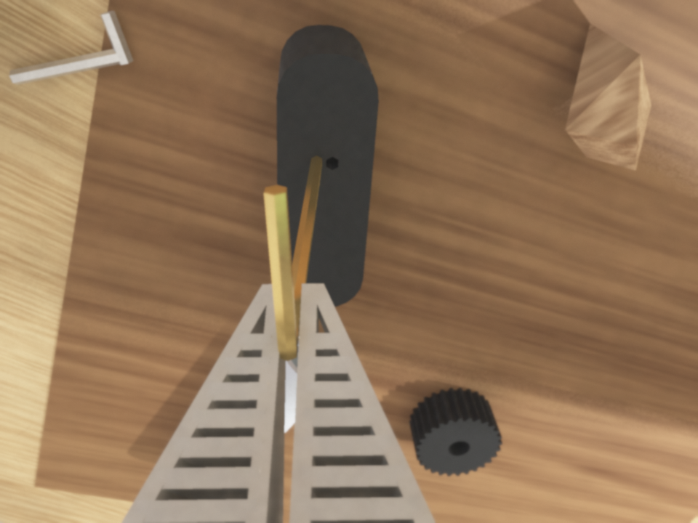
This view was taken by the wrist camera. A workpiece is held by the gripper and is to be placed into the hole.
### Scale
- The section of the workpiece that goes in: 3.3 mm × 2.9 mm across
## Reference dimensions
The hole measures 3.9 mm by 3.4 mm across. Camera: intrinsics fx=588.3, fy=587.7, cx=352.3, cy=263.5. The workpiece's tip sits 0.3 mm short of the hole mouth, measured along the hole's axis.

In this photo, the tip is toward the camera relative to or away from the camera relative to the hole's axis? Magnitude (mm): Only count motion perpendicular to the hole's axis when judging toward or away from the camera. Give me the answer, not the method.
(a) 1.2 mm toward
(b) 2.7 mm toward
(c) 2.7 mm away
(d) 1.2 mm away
a
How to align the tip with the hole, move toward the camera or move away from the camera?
Away
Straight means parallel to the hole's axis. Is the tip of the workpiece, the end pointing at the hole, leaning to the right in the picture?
Yes
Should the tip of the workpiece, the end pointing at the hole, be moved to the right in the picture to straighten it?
No
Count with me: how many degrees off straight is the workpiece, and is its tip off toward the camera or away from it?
2 degrees, away from the camera.
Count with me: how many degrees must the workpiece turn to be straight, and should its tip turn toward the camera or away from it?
2 degrees, toward the camera.
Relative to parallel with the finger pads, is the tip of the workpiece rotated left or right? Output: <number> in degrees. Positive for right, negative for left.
1
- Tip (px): (316, 161)
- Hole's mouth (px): (332, 163)
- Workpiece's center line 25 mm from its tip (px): (310, 201)
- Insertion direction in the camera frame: [-0.08, -0.55, 0.83]
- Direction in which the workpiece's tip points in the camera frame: [0.01, -0.53, 0.85]
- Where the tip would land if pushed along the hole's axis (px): (316, 160)
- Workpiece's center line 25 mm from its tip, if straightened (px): (319, 204)
